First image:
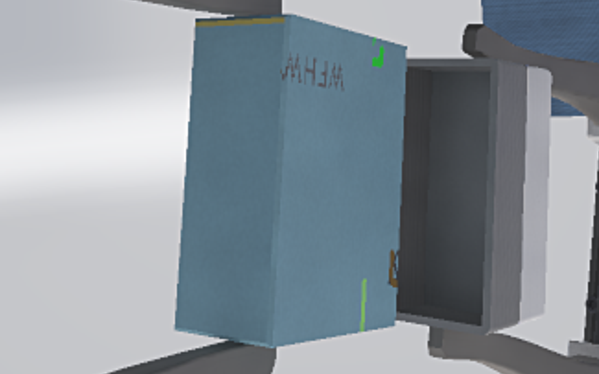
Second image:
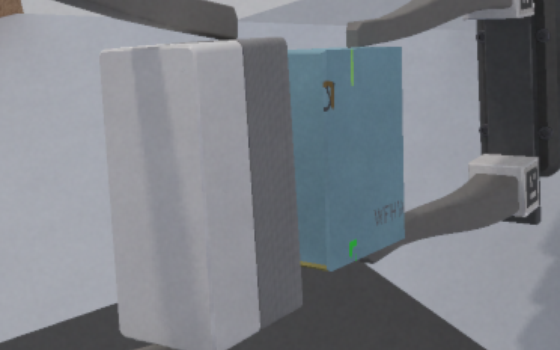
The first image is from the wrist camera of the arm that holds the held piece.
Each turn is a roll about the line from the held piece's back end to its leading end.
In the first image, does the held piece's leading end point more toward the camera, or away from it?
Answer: Away
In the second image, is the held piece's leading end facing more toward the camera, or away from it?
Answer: Toward
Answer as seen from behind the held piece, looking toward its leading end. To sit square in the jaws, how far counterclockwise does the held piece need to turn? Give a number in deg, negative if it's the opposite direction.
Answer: 0
